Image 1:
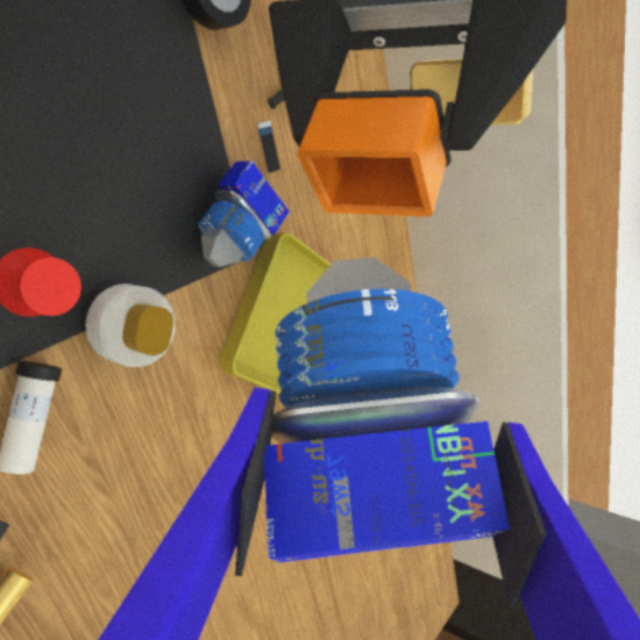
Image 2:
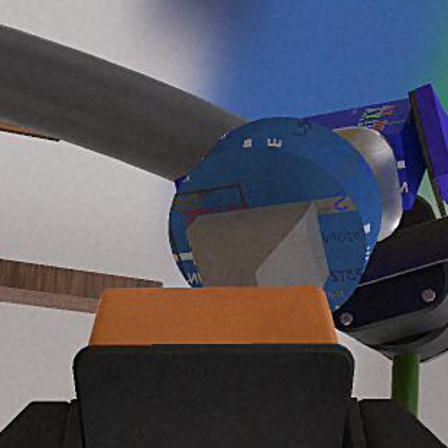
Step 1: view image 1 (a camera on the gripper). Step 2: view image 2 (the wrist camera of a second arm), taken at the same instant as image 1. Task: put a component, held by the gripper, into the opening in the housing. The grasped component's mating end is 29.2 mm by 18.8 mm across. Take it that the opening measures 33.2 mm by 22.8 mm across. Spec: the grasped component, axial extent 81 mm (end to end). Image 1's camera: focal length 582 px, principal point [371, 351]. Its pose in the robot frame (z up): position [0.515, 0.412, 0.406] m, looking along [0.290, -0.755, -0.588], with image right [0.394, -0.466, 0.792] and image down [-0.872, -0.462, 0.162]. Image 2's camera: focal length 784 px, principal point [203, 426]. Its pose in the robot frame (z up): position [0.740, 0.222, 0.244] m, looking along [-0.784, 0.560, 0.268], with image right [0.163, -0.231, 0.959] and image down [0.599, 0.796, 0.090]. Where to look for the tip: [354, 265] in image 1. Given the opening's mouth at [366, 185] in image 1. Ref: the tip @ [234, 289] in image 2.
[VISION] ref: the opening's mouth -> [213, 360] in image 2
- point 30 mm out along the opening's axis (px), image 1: [341, 260]
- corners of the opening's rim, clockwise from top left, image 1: [308, 159], [408, 160], [421, 209], [330, 206]
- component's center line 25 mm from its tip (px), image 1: [363, 340]
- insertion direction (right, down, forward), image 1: [0.25, -0.89, 0.39]
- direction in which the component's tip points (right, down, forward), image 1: [-0.12, -0.92, 0.38]
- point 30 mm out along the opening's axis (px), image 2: [212, 291]
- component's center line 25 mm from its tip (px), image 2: [267, 237]
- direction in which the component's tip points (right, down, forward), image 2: [-0.35, 0.63, -0.70]
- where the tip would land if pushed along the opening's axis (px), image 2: [238, 362]
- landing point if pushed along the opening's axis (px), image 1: [380, 184]

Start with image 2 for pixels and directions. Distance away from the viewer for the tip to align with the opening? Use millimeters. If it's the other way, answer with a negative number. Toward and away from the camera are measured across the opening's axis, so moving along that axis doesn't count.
-0.6

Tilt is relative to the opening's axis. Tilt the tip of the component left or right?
Right

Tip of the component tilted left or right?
Left

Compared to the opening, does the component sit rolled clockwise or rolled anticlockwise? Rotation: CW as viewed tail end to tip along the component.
clockwise

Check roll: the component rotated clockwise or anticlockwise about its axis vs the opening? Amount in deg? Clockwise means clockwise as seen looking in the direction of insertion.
15° clockwise

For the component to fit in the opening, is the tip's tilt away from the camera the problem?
Yes

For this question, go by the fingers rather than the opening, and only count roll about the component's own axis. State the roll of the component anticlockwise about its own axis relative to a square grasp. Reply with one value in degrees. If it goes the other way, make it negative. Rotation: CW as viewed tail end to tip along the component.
7

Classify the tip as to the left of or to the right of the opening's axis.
right

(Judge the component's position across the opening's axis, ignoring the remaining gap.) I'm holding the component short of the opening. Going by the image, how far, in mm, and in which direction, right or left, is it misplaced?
4.8 mm, right
